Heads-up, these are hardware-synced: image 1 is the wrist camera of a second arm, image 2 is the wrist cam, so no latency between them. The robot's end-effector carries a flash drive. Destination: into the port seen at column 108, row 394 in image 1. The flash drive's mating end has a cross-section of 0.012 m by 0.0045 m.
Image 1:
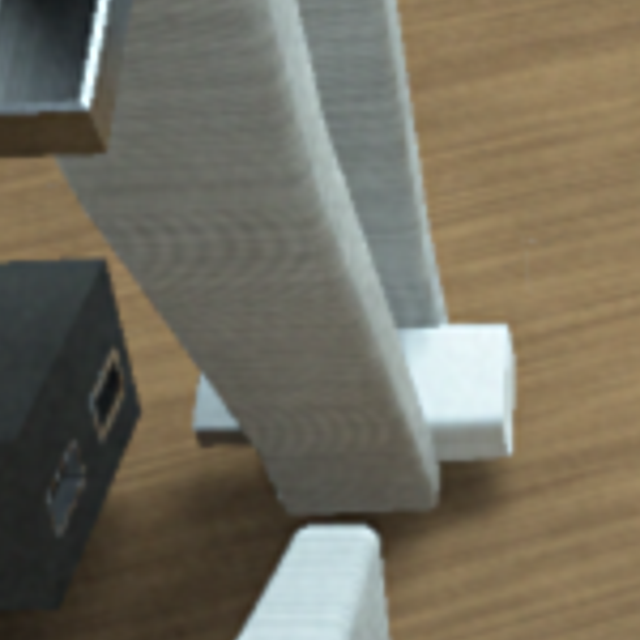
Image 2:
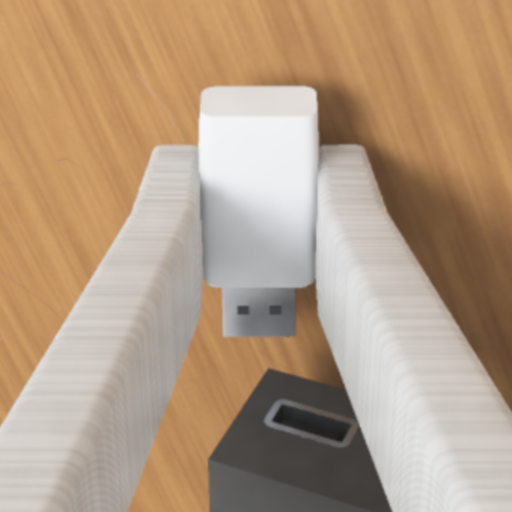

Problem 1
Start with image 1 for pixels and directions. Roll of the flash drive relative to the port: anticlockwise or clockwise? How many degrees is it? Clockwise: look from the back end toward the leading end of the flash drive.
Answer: 24 deg anticlockwise
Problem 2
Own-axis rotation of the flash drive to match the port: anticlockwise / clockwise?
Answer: clockwise
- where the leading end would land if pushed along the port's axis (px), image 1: (144, 405)
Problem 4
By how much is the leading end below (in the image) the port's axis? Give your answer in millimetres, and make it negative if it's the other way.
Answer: 1.7
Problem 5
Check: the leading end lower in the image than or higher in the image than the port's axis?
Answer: lower
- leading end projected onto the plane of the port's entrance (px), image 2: (259, 365)
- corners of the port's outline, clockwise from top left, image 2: (281, 403), (352, 424), (342, 443), (270, 421)
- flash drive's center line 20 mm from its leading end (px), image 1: (343, 398)
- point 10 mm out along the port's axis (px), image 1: (183, 391)
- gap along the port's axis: 7.9 mm
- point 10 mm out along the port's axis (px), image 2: (312, 375)
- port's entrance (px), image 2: (311, 423)
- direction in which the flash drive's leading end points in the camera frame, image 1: [-1.00, 0.04, 0.04]
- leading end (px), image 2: (259, 329)
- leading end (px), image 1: (200, 403)
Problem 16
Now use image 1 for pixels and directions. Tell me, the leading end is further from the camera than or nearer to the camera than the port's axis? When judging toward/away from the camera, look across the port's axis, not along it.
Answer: further
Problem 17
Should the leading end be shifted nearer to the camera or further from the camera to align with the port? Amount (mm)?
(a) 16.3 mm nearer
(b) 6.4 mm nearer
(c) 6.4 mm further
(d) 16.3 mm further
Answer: a
